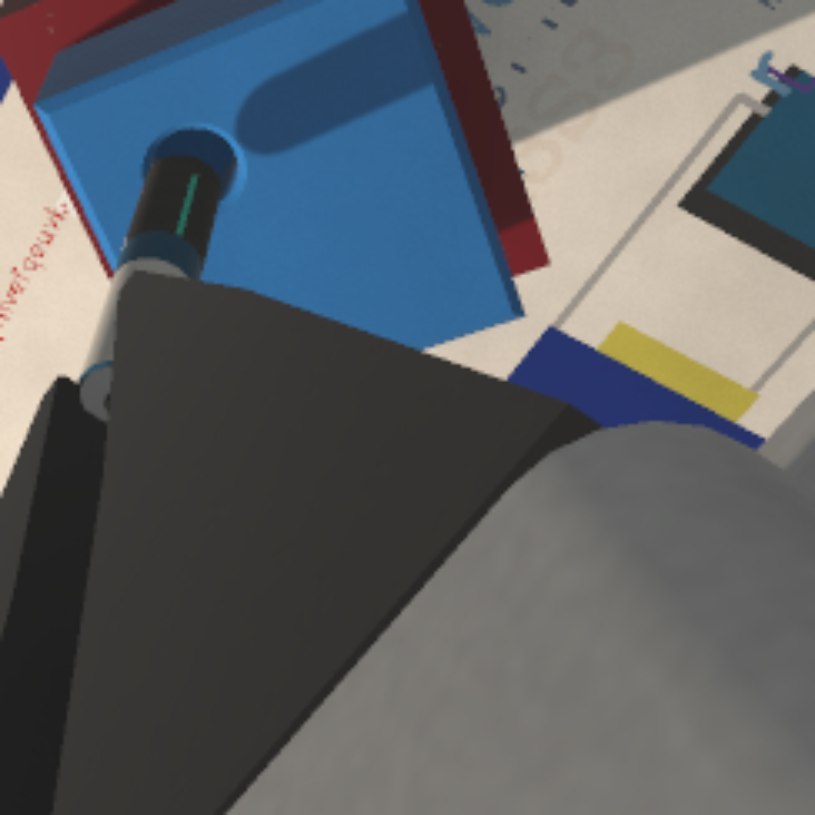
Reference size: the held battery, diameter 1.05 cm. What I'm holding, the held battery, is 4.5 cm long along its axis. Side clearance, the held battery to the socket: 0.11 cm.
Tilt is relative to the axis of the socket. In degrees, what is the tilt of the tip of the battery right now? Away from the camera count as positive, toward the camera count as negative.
-12°
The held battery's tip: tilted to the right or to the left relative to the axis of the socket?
right
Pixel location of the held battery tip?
(183, 186)
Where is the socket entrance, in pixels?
(194, 172)
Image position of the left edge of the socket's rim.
(150, 170)
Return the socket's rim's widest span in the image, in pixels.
88 px
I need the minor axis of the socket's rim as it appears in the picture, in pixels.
82 px
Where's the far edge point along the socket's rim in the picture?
(192, 212)
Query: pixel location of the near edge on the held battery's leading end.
(183, 154)
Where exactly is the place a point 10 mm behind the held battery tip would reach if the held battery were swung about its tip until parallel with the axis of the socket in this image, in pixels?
(182, 213)
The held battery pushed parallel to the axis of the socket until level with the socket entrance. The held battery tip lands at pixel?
(184, 166)
